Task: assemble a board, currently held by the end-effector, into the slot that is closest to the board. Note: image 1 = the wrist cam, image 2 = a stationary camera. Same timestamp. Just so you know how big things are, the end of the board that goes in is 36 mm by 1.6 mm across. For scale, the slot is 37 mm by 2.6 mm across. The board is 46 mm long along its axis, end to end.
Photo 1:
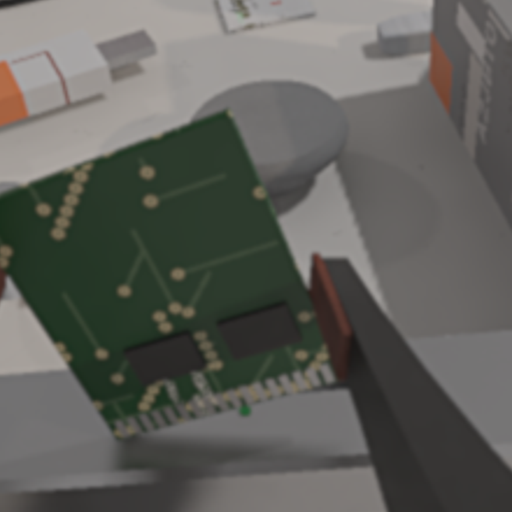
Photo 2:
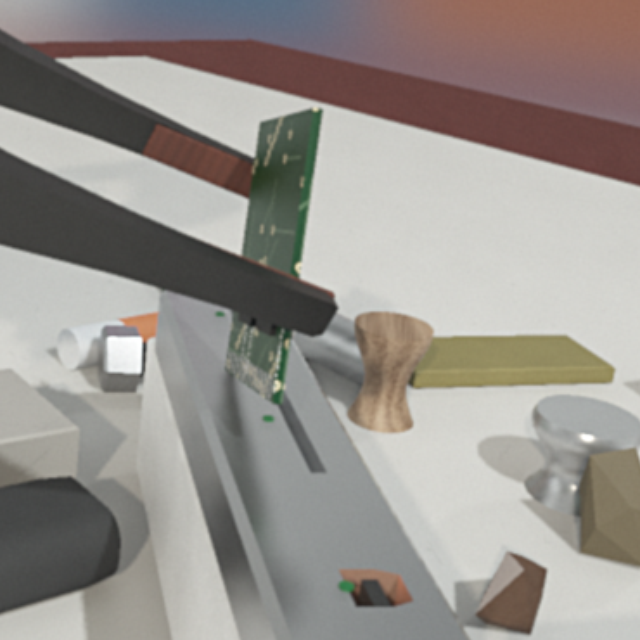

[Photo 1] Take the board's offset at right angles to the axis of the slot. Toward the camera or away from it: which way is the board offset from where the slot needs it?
Toward
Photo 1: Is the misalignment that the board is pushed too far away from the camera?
No
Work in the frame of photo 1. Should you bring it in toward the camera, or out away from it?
Out away from it
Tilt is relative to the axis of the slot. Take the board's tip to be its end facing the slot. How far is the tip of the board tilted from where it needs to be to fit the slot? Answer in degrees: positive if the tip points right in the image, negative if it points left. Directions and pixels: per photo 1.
+15°
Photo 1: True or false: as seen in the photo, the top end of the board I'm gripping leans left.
True
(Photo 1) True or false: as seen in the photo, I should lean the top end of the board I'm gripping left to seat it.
False
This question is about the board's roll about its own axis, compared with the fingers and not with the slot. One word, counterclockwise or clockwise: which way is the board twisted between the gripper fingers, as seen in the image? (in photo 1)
clockwise
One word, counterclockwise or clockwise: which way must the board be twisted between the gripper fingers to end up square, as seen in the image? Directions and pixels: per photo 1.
counterclockwise
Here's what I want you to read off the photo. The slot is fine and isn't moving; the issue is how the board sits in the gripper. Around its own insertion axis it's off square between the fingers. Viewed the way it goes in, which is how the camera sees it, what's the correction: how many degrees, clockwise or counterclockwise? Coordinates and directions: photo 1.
2 degrees counterclockwise
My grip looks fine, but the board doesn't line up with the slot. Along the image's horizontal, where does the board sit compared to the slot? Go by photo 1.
To the left of it.
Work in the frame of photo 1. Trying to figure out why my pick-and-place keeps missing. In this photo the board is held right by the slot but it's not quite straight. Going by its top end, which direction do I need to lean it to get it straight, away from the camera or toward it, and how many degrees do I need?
Toward the camera, 6°
